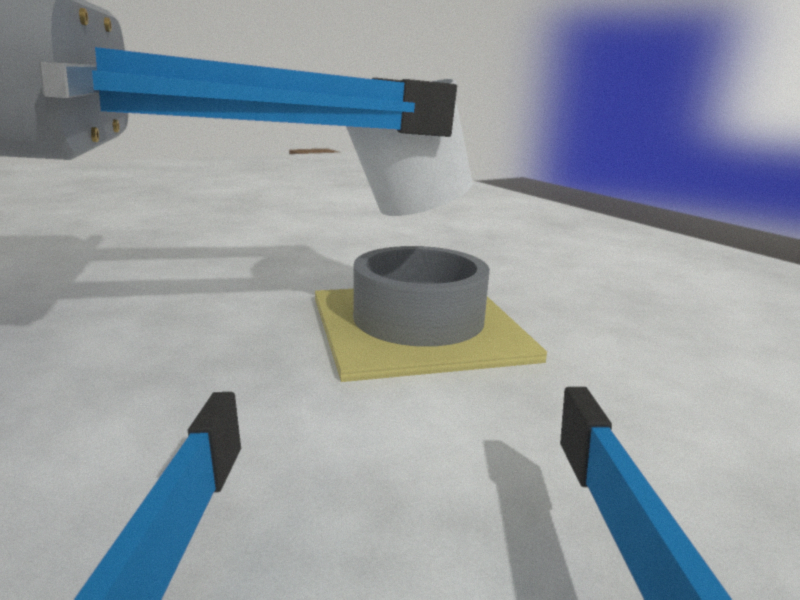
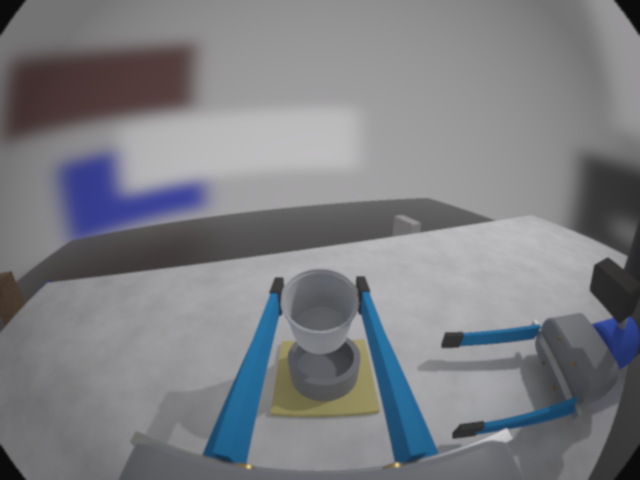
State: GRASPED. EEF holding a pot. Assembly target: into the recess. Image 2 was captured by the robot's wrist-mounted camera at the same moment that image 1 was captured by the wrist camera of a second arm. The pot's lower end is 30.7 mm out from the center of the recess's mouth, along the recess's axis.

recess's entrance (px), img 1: (421, 264)
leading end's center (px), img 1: (425, 195)
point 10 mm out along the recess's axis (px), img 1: (422, 243)
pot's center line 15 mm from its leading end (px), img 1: (415, 162)
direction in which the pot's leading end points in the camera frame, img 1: [0.30, 0.85, 0.43]
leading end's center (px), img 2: (320, 328)
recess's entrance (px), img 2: (324, 355)
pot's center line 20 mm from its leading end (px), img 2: (320, 315)
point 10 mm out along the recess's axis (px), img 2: (323, 347)
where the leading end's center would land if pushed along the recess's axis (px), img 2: (321, 354)
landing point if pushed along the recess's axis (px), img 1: (421, 263)
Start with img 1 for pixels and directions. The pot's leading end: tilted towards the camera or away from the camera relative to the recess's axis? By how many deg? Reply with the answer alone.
6° away
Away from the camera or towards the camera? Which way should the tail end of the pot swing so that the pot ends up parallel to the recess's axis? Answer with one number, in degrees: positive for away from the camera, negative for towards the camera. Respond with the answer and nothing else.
6
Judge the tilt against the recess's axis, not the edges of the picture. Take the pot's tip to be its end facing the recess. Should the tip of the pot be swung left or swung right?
It should be swung left.
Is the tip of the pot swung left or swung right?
It's swung right.
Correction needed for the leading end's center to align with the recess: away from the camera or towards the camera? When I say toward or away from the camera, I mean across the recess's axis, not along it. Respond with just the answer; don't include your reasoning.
towards
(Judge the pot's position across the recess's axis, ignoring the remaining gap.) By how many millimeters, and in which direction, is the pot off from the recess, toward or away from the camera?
2.6 mm away from the camera
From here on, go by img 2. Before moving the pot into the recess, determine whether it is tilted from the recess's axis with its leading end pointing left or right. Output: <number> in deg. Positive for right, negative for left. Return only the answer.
0
